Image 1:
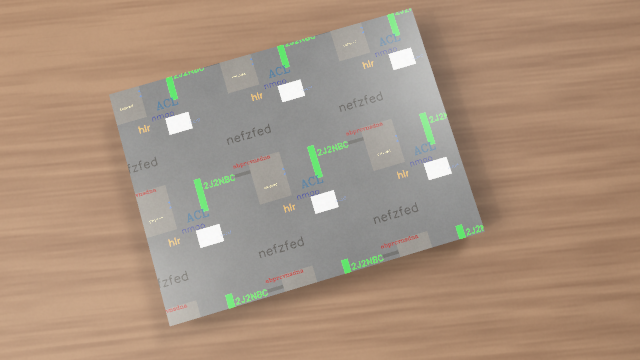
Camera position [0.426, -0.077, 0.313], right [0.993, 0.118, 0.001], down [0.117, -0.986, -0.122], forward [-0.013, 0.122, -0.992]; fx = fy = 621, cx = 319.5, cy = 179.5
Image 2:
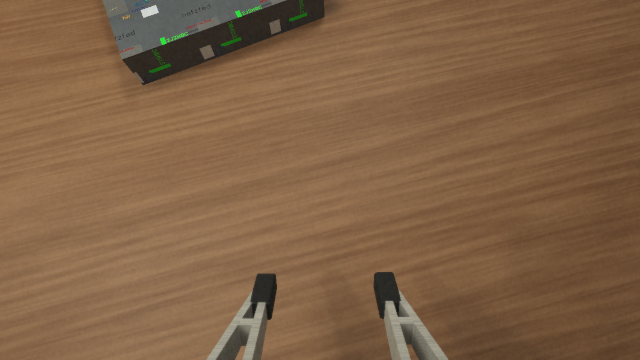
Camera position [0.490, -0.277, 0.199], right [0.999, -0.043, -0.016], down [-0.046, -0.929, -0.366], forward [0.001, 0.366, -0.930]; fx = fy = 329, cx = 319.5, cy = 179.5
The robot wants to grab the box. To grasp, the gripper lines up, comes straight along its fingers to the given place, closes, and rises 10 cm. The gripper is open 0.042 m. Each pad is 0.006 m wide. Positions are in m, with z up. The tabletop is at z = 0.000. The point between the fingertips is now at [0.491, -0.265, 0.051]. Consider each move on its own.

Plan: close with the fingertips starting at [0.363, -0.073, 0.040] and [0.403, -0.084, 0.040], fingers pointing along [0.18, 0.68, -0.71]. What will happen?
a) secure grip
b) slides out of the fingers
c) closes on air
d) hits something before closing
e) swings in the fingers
c

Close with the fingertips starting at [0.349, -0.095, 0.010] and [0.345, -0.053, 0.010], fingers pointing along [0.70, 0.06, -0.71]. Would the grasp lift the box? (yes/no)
no
